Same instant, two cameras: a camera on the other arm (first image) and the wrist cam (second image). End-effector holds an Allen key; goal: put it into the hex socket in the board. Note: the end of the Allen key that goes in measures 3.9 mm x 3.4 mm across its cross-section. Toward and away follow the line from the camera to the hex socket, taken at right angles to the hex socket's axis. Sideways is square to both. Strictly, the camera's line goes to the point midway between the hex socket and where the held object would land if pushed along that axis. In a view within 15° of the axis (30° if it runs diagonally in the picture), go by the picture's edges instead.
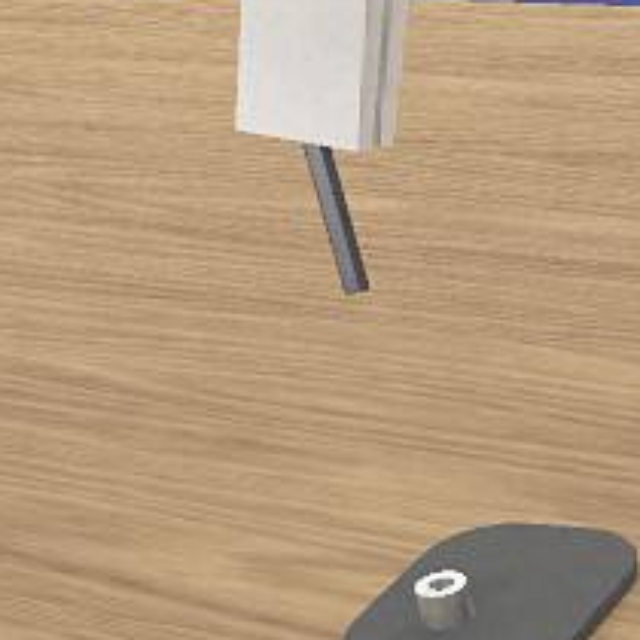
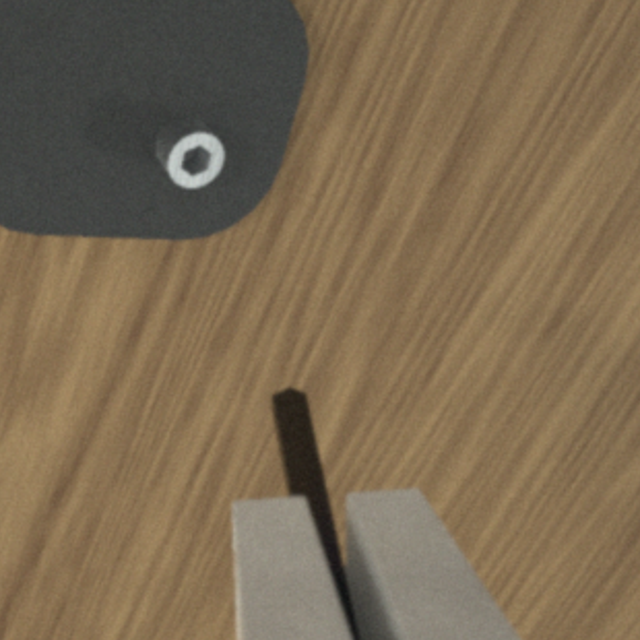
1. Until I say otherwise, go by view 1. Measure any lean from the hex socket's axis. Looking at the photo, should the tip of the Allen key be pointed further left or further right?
It should be pointed further left.
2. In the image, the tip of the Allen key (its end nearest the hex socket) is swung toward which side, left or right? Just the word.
right
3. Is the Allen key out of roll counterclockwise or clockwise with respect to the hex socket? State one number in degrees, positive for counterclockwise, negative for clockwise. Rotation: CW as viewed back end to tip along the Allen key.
+16
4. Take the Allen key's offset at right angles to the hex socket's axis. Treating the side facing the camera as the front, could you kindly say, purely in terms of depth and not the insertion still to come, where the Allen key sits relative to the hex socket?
Behind it
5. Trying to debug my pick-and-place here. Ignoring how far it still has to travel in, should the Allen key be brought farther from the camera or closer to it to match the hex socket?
Closer
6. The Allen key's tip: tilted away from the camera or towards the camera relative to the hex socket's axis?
towards
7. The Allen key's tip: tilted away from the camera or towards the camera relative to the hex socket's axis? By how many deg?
16 deg towards
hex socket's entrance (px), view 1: (440, 584)
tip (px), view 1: (357, 292)
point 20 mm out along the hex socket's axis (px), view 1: (413, 465)
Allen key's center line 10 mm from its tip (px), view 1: (338, 222)
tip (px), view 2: (288, 399)
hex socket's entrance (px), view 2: (196, 160)
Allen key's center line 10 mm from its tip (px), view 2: (303, 475)
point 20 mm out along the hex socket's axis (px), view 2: (251, 232)
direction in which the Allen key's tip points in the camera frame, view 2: [-0.03, -0.72, 0.70]
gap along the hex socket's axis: 44.9 mm
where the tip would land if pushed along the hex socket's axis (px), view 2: (155, 199)
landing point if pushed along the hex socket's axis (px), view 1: (421, 567)
